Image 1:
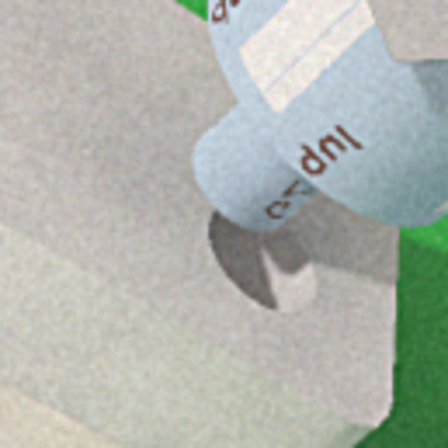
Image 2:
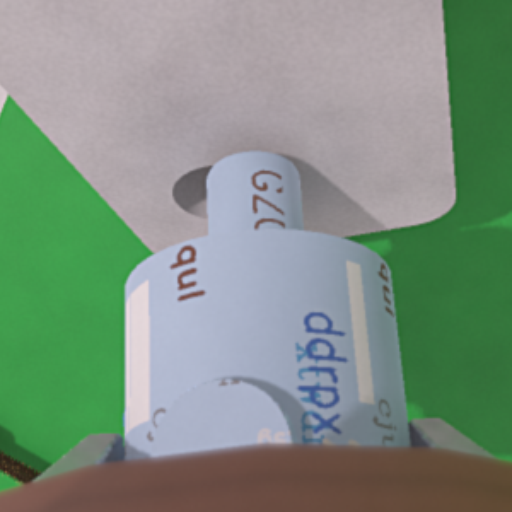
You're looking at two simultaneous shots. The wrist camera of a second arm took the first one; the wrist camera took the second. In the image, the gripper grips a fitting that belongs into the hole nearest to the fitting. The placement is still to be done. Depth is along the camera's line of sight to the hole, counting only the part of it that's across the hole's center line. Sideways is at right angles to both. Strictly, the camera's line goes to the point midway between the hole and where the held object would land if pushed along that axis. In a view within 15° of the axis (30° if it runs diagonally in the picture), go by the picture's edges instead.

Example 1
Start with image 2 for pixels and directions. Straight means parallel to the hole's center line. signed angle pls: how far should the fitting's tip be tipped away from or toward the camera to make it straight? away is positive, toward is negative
+2°

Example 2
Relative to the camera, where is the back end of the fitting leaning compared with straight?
Away from the camera

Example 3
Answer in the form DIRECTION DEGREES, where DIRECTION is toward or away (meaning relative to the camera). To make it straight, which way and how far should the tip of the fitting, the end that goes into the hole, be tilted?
away 2

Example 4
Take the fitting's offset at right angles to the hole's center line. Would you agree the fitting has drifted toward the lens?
Yes

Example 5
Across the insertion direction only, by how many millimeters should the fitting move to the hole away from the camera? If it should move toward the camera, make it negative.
+9 mm

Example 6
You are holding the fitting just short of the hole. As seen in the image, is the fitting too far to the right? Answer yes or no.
Yes
